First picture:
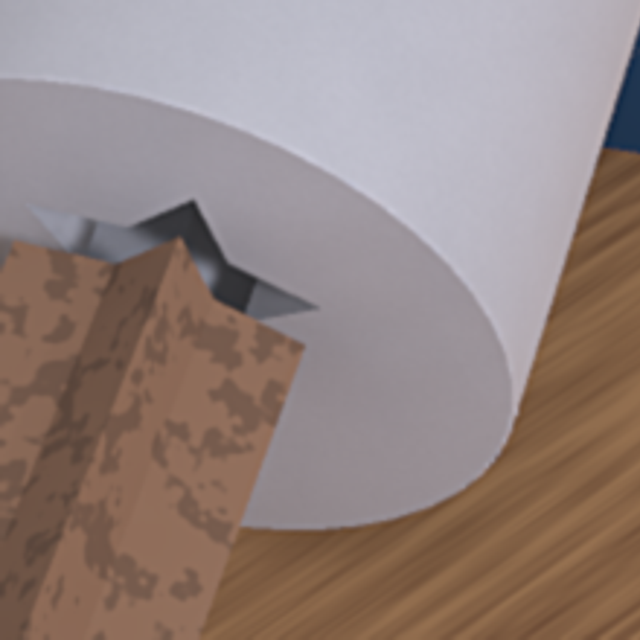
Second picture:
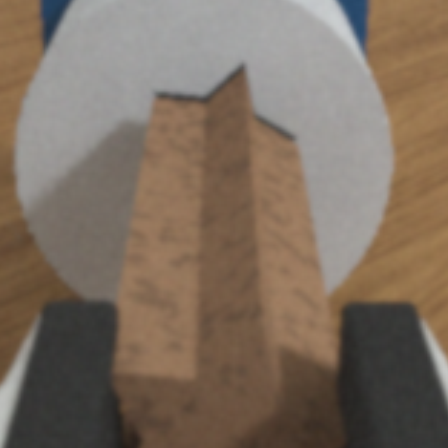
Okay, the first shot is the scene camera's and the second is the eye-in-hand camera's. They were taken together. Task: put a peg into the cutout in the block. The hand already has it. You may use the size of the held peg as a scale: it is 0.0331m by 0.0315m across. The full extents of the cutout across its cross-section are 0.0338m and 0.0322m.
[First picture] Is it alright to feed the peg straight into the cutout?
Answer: Yes. It's lined up and straight, so slide it straight in.
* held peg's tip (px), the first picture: [152, 317]
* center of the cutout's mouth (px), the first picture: [165, 281]
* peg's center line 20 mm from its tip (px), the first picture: [92, 469]
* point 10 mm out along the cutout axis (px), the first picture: [137, 355]
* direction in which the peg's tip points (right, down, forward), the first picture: [0.21, -0.76, 0.62]
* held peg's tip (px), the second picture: [218, 144]
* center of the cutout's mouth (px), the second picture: [218, 137]
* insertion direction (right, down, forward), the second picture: [0.00, -0.48, 0.88]
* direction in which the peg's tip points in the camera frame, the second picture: [0.01, -0.48, 0.88]
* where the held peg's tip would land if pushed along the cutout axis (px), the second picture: [218, 138]
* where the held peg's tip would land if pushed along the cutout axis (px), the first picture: [166, 281]
